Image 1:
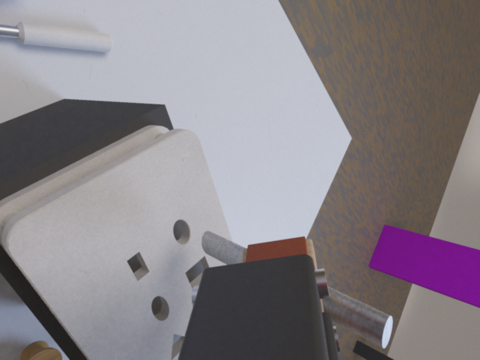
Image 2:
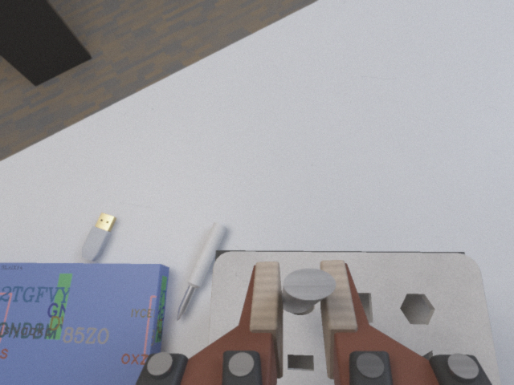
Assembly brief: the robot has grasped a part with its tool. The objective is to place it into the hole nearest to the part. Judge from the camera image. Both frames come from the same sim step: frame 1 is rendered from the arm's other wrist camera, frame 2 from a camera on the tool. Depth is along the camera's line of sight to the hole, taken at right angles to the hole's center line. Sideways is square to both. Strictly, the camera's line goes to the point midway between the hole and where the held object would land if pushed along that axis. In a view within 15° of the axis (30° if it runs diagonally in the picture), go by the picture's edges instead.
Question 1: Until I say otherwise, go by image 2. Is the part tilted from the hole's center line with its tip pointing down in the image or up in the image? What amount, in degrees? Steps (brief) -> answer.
Tip at [295, 304]
50 mm back along its center line: [306, 287]
If it were straight, that would be at [290, 292]
The difference has a component of 4.5 px up in the image
At about 5.29 px/mm, that's 4.5 / 5.29 = 0.9 mm
Its tail end leans asin(0.9 / 50) = 1° that way, so its tip points down in the image
So: 1° down
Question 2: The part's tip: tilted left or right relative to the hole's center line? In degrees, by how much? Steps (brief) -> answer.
Tip at [295, 304]
50 mm back along its center line: [306, 287]
If it were straight, that would be at [290, 292]
The difference has a component of 16.1 px right
At about 5.14 px/mm, that's 16.1 / 5.14 = 3.1 mm
Its tail end leans asin(3.1 / 50) = 4° that way, so its tip points left
So: 4° left
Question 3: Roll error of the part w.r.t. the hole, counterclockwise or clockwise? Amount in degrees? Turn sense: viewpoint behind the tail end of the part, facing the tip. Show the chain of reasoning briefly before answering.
Across its tip, its midline runs from [280, 304] to [309, 304]
Matched to the hole, that would run from [280, 303] to [309, 304]
So it's rolled about 2° counterclockwise
So: 2° counterclockwise
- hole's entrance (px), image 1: [182, 232]
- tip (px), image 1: [208, 242]
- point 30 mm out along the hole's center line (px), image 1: [243, 261]
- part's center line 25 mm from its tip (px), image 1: [271, 274]
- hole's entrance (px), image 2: [299, 305]
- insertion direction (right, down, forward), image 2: [0.12, 0.35, 0.93]
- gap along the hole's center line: 15.1 mm
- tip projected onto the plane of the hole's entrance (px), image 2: [296, 306]
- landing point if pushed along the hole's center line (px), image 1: [180, 229]
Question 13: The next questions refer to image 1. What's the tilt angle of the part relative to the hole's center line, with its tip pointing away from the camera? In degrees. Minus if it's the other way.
-4
